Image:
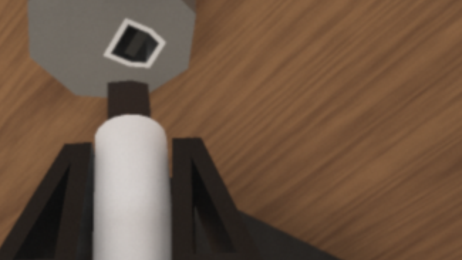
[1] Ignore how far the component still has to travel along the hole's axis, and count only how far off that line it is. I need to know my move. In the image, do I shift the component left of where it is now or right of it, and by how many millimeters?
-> Right of it, 0.7 mm
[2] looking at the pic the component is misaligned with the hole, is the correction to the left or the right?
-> to the right
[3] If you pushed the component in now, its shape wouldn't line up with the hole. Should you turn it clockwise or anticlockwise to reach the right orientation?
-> Turn it clockwise.
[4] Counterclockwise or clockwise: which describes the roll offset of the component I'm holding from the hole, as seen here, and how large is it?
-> Counterclockwise, 32°.
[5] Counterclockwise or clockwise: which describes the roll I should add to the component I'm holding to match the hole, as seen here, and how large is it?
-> Clockwise, 32°.
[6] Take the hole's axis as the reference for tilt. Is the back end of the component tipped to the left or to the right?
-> right
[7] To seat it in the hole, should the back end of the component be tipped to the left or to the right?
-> left
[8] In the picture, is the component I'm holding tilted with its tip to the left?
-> Yes
